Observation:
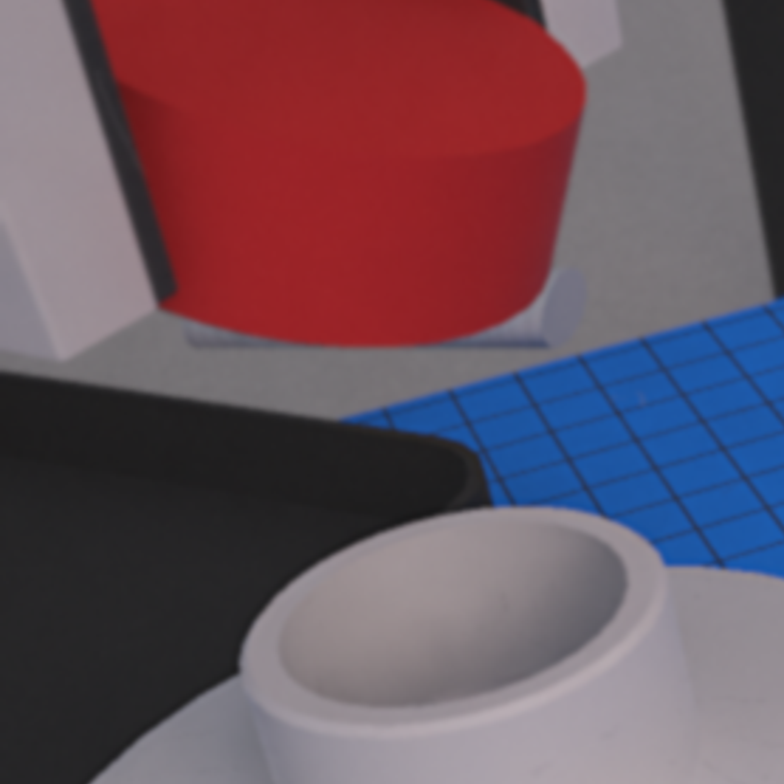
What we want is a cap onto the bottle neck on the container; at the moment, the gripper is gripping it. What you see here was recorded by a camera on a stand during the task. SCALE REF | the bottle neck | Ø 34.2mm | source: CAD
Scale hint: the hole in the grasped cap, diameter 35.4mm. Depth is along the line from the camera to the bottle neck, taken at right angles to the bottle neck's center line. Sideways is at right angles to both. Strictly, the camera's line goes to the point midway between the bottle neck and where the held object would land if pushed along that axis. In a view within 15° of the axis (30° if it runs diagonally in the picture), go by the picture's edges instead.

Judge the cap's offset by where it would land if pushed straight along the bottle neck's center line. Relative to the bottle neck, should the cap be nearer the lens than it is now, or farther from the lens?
Nearer

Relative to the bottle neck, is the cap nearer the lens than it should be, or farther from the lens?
Farther
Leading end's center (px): (296, 224)
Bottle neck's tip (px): (455, 609)
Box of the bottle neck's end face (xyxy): [247, 507, 656, 725]

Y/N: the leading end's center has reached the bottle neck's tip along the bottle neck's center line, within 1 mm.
No
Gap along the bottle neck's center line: 33 mm
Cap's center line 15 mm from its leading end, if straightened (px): (244, 36)
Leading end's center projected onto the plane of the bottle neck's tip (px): (398, 596)
